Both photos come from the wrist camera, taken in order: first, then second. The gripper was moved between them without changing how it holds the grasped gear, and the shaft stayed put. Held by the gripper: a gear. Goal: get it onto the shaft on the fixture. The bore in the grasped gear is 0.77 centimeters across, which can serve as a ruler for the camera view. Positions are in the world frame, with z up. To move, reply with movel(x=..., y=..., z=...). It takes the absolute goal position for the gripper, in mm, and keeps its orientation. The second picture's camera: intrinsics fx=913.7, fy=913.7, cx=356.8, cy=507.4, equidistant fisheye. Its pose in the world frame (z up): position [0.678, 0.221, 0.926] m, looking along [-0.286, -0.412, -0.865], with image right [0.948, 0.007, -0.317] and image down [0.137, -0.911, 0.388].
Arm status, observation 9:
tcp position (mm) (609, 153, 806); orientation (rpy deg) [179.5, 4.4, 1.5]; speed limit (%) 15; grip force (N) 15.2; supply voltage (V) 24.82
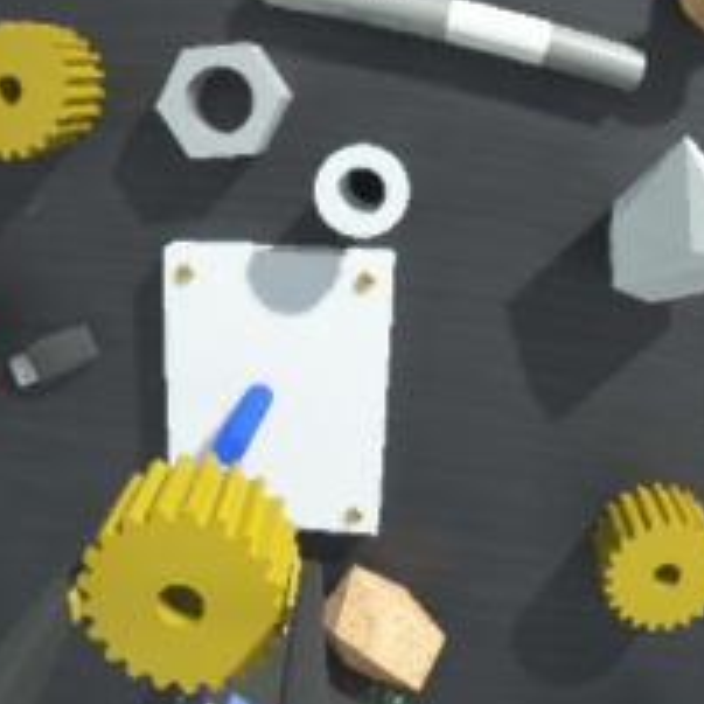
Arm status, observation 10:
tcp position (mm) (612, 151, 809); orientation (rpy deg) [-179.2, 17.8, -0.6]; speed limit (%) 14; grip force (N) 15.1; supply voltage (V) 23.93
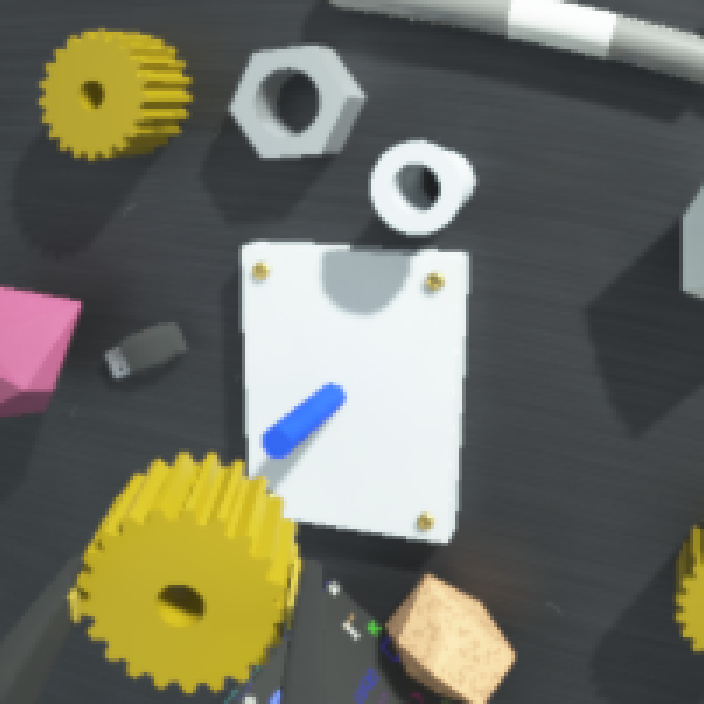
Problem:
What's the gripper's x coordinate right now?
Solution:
612 mm

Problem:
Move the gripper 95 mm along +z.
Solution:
movel(x=612, y=151, z=904)
